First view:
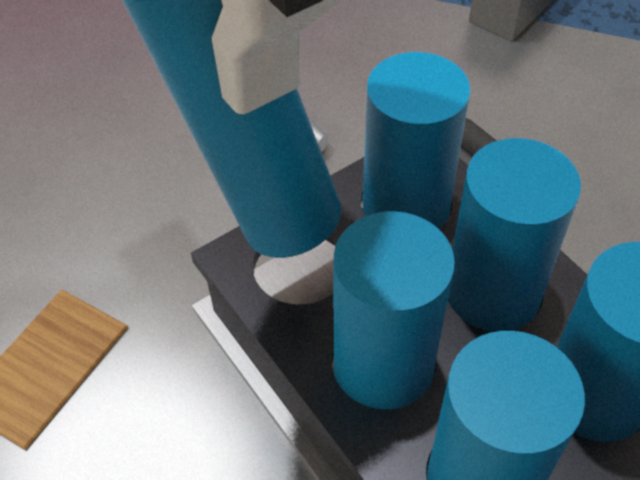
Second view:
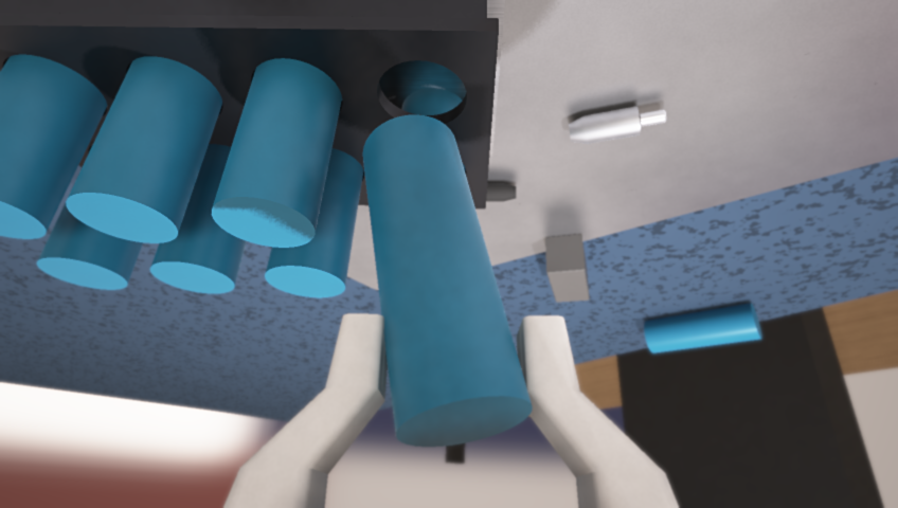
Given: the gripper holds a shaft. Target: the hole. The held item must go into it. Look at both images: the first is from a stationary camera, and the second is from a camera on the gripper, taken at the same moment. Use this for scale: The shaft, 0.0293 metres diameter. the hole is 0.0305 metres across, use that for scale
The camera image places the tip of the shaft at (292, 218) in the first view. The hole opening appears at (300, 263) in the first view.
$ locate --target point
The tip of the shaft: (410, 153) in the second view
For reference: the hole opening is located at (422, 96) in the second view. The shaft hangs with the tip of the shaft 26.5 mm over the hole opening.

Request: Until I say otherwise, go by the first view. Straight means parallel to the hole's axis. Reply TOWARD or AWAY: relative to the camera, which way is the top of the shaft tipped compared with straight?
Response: AWAY
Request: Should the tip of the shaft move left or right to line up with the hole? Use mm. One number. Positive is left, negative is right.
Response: -1.5
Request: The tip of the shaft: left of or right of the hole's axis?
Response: left
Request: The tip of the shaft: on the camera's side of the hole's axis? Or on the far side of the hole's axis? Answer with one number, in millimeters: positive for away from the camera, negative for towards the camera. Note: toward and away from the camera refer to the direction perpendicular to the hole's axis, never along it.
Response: -2.6
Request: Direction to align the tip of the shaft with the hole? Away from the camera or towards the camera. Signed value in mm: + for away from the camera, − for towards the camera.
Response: 2.6
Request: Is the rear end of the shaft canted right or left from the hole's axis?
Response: left
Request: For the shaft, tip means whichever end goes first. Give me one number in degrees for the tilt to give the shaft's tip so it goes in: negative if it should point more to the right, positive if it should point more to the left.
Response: +15°
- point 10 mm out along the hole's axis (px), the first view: (299, 244)
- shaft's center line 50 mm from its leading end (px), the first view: (232, 84)
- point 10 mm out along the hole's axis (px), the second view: (419, 119)
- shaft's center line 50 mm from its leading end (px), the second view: (437, 287)
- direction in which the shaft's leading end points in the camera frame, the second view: [-0.18, -0.79, 0.58]
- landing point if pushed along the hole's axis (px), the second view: (417, 90)
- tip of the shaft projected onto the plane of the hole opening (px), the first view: (296, 270)
